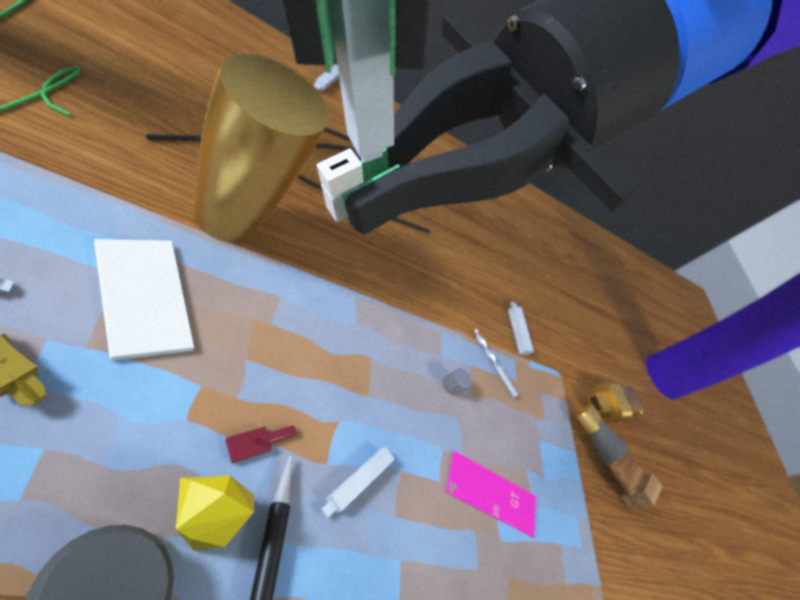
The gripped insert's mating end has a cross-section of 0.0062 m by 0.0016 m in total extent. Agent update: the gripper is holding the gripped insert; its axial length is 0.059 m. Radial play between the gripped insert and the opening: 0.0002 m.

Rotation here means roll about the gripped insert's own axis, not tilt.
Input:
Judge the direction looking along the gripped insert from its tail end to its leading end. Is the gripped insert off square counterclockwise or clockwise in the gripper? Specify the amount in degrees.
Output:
Counterclockwise, 27°
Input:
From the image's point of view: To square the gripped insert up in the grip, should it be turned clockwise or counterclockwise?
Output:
Clockwise
